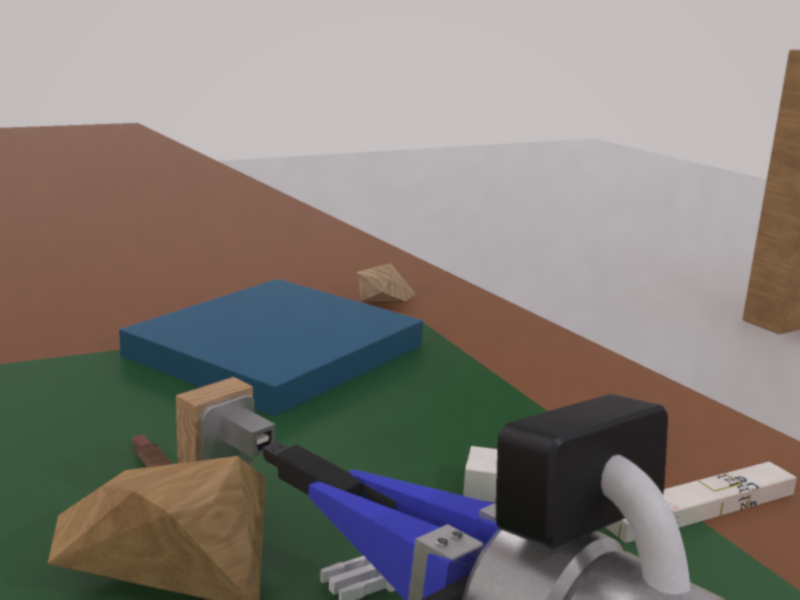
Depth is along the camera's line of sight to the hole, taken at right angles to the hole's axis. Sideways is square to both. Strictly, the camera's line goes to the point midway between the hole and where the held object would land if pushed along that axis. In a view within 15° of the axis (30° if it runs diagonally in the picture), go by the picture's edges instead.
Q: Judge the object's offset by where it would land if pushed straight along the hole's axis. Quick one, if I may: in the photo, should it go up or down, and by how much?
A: Up, 2.7 mm
